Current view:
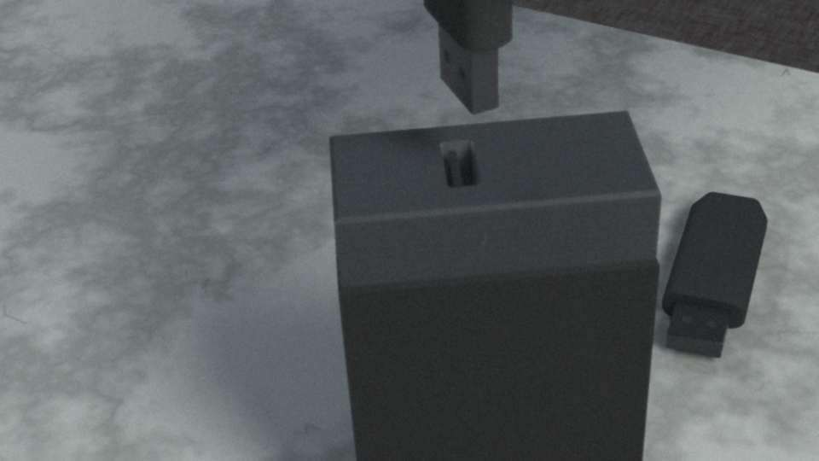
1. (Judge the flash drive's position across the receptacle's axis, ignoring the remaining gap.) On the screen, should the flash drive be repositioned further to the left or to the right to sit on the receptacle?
It should be repositioned further to the left.
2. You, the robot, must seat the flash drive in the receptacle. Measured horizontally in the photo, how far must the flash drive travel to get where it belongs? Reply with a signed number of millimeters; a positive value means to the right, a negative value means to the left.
-1.6 mm
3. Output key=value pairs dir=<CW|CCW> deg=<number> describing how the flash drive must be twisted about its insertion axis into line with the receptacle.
dir=CW deg=18
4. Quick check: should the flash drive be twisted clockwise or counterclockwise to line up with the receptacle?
clockwise
